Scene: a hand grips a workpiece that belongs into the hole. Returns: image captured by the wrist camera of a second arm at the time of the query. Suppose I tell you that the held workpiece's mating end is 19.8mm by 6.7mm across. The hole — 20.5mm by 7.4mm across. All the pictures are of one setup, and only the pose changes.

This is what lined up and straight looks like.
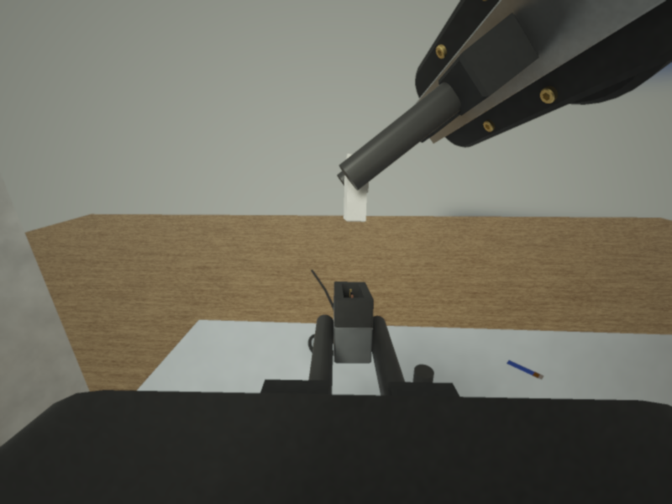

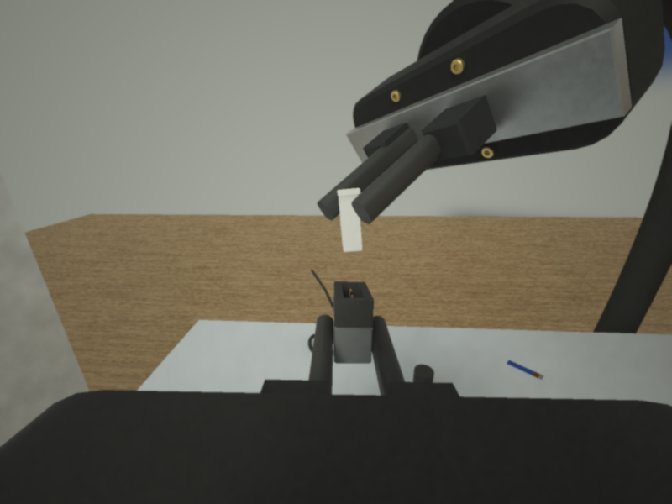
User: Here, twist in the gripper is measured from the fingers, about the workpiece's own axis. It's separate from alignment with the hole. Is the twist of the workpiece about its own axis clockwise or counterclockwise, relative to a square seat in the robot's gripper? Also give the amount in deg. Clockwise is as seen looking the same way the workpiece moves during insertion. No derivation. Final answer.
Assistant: Clockwise, 29°

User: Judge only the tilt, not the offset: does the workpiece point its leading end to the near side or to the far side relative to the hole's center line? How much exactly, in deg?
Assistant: Far side, 3°

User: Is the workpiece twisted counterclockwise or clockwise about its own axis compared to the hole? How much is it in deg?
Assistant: Clockwise, 1°

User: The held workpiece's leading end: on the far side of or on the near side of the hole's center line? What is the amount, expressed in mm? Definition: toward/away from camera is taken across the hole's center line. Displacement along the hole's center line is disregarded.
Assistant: Far side, 3 mm

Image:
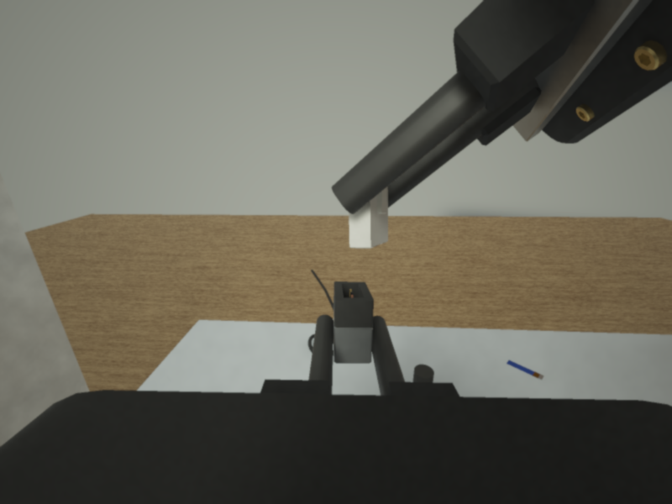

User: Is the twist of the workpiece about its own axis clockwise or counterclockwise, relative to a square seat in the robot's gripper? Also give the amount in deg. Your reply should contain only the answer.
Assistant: 0°

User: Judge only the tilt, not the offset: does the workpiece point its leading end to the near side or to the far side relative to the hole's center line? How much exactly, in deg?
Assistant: 0°

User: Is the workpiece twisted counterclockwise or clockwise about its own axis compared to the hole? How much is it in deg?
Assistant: Clockwise, 26°

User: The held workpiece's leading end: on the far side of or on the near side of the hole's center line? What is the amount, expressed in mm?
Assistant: Near side, 15 mm

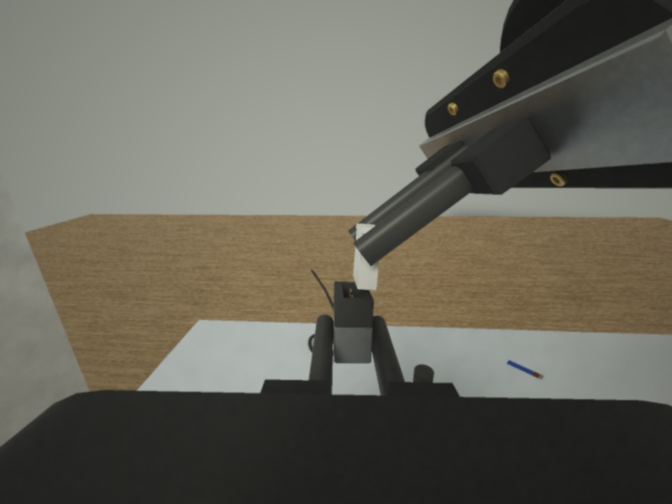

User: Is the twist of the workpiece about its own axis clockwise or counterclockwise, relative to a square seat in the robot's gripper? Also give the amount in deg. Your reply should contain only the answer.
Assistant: 0°

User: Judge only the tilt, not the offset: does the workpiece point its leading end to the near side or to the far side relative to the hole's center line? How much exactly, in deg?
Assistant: 0°

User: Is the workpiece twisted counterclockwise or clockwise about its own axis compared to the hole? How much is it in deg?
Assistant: 0°

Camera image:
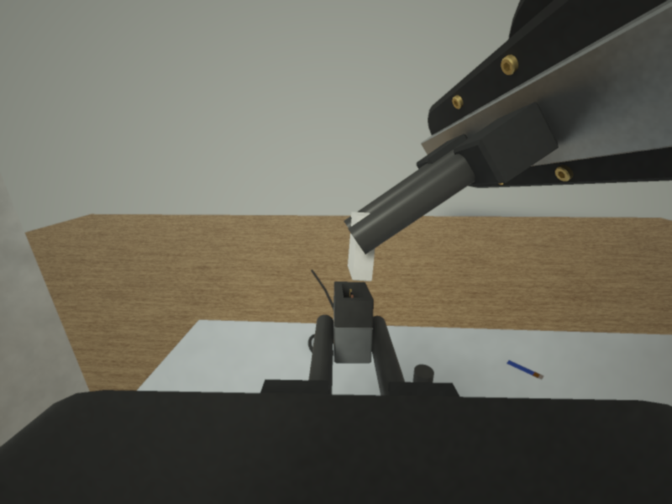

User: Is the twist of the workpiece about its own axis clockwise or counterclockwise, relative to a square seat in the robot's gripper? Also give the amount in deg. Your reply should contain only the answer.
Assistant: Counterclockwise, 1°

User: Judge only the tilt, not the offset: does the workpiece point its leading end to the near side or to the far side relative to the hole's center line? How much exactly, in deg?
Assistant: Far side, 2°

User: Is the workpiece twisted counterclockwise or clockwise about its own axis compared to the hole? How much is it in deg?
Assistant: Counterclockwise, 1°

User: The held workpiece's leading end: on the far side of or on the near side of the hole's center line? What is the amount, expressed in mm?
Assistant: Near side, 3 mm

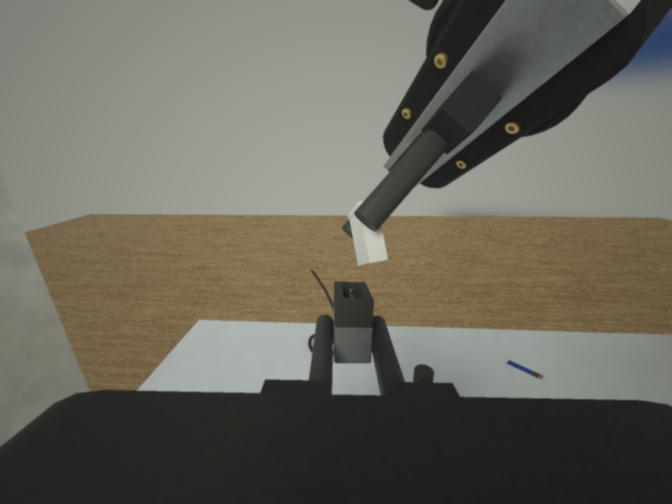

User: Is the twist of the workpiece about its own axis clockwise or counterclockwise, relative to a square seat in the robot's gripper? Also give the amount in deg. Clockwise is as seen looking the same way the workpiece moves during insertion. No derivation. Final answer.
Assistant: 0°

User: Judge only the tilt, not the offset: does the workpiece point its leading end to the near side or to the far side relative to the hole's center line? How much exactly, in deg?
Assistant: Near side, 12°

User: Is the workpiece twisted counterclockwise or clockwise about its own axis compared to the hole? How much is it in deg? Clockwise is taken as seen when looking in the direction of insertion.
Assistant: Counterclockwise, 7°

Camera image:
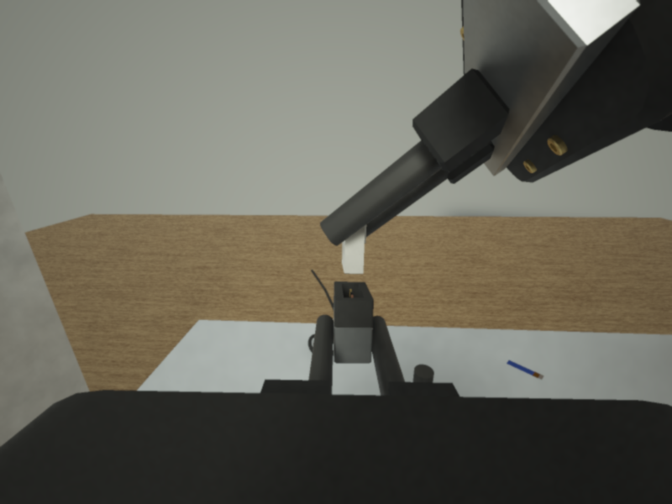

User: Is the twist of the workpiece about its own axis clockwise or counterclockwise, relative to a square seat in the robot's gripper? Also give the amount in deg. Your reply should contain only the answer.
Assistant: Counterclockwise, 25°

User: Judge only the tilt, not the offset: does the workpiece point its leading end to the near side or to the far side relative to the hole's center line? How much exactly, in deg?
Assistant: 0°

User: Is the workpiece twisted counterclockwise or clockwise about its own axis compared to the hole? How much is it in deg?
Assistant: 0°

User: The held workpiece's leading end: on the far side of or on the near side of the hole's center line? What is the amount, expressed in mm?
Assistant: 0 mm

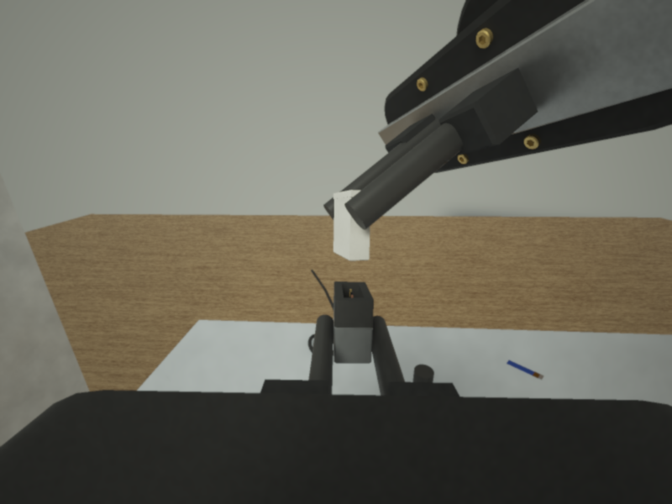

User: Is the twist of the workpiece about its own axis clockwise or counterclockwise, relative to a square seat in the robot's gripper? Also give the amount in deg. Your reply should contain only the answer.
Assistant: 0°

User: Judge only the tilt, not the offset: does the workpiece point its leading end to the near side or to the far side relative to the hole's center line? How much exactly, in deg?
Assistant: 0°

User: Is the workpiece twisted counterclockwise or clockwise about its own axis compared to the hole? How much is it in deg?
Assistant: Counterclockwise, 14°

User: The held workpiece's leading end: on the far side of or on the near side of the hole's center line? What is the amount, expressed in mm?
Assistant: Near side, 9 mm
